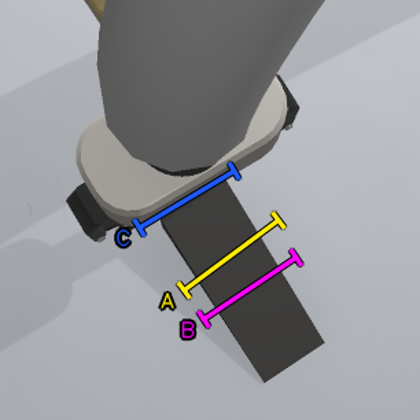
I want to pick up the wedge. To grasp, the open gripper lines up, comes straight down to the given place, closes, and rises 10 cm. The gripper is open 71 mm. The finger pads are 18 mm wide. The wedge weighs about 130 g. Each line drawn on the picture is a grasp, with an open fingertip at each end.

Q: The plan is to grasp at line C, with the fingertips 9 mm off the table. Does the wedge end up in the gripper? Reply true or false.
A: true
